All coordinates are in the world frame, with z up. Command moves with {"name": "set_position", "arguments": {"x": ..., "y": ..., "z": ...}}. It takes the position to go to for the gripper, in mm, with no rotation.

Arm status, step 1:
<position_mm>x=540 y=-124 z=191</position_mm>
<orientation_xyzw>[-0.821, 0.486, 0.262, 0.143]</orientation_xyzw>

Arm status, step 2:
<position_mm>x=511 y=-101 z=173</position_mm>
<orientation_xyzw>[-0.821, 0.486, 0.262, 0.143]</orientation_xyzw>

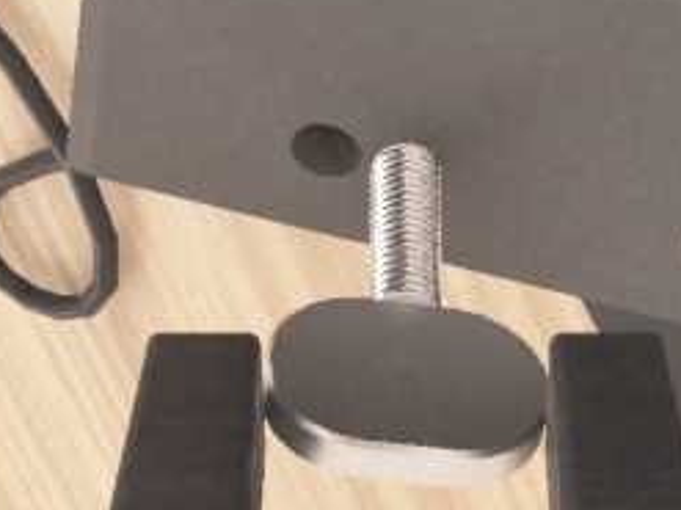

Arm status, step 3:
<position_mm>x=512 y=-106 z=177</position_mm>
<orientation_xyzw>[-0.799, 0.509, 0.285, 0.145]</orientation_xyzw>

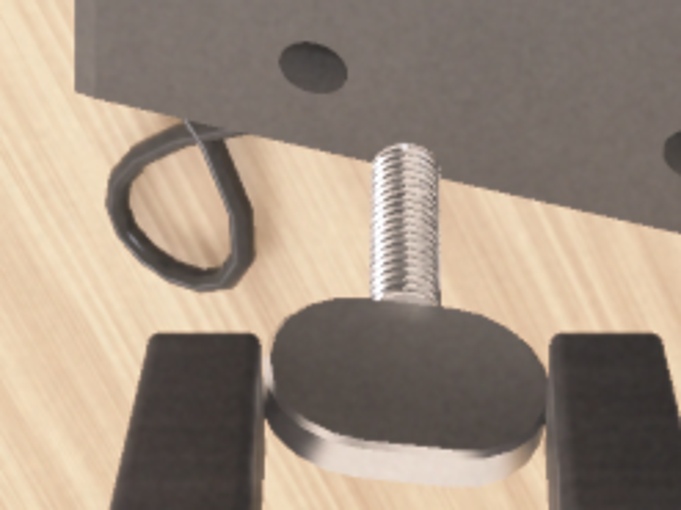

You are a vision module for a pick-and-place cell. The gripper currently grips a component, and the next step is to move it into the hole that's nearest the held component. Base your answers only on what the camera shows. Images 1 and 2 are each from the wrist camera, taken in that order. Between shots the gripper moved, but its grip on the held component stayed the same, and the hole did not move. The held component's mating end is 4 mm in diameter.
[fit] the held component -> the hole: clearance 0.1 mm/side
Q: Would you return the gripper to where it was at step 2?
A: {"name": "set_position", "arguments": {"x": 511, "y": -101, "z": 173}}
